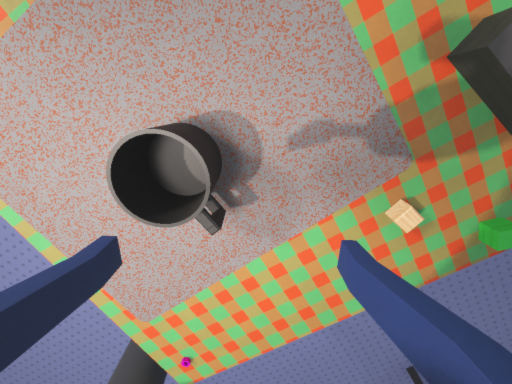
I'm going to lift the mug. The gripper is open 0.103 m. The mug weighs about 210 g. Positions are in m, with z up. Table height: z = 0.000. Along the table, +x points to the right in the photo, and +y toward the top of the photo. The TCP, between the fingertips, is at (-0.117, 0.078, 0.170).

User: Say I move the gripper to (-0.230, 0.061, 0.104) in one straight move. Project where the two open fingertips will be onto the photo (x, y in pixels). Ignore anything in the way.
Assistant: (19, 219) and (157, 222)

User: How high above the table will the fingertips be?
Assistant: 0.104 m

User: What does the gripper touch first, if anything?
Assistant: Nothing
